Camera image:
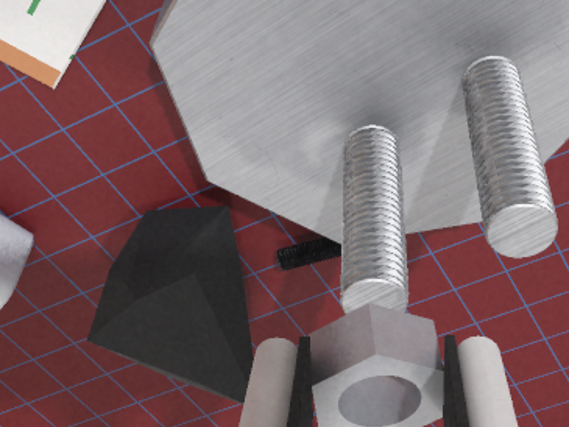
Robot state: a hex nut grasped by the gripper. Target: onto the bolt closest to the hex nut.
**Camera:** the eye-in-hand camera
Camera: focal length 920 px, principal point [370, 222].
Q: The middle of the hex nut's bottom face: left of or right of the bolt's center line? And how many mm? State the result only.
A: 0.4 mm left
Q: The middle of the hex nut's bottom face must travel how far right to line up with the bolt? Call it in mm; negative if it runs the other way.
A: 0.4
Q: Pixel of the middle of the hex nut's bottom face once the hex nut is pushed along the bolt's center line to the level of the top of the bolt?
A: [372, 287]
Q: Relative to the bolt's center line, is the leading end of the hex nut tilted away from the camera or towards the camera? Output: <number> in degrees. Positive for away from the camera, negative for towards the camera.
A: -2
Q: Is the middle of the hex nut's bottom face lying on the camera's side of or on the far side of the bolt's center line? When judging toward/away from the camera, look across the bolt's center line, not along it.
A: camera's side
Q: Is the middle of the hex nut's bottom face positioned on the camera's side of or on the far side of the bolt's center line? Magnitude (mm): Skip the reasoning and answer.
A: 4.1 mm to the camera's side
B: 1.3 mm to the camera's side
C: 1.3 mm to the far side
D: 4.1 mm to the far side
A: A
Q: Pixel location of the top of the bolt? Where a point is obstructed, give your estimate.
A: [374, 304]
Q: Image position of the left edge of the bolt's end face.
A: [341, 304]
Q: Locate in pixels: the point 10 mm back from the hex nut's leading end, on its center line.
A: [379, 400]
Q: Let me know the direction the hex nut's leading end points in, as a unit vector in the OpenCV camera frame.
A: [-0.10, -0.67, 0.74]
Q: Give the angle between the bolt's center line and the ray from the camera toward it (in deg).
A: 46
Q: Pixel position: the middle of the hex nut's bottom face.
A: [372, 349]
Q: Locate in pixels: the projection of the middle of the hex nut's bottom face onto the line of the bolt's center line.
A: [375, 366]
